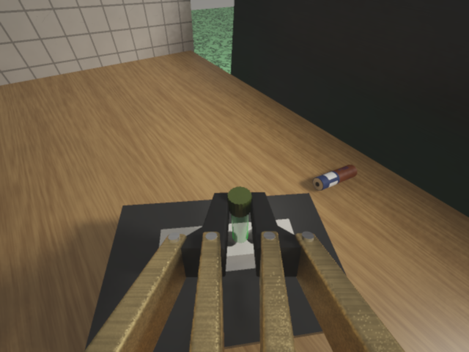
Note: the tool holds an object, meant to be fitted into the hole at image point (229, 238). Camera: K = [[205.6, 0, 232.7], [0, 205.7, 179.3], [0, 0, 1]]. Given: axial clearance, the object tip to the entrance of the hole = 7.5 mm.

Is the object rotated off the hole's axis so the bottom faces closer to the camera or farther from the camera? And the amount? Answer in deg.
closer, 4.6°
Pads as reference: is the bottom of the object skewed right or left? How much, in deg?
0.0°
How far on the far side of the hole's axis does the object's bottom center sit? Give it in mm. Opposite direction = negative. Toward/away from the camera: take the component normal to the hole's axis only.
-1.0
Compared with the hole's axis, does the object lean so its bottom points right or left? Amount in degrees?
right, 6.1°
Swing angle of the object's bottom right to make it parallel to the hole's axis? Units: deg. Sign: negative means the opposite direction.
-6.1
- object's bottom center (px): (240, 236)
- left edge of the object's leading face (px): (233, 236)
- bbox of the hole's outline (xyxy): [220, 230, 237, 246]
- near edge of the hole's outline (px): (227, 246)
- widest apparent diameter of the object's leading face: 14 px
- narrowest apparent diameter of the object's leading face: 12 px
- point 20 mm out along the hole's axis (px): (230, 225)
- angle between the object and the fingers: 71.5°
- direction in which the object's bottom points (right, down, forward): [0.03, 0.72, 0.69]
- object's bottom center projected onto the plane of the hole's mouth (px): (239, 241)
